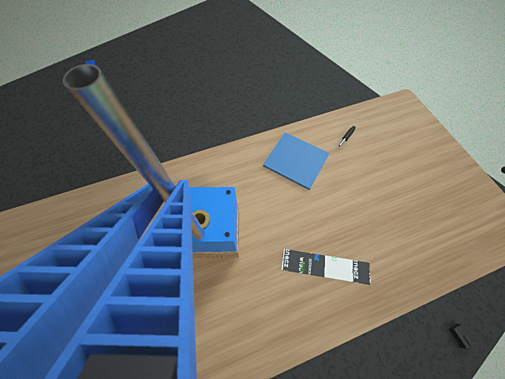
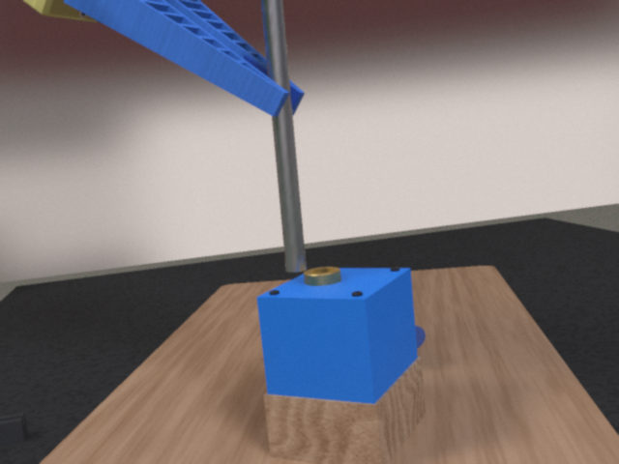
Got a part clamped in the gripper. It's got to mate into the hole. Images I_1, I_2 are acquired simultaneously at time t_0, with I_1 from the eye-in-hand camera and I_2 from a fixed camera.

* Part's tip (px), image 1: (199, 233)
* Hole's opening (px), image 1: (199, 218)
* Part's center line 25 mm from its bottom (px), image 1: (192, 224)
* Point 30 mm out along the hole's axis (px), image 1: (191, 205)
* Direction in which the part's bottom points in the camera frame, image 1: [0.00, 0.44, 0.90]
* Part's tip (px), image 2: (296, 270)
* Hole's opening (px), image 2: (322, 270)
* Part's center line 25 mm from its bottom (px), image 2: (291, 214)
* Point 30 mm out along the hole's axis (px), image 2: (315, 203)
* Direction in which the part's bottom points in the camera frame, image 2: [0.09, 0.99, 0.14]
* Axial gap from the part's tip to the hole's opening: 0 mm
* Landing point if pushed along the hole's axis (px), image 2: (296, 271)
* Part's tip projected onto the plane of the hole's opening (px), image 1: (199, 233)
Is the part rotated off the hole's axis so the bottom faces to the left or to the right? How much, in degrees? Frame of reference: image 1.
1° right
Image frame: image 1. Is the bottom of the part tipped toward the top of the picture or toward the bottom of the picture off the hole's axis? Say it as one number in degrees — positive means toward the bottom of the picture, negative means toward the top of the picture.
0
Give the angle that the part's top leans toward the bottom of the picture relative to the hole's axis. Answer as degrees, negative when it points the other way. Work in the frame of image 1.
0
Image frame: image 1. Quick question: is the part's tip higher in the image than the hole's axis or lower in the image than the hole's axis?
Lower
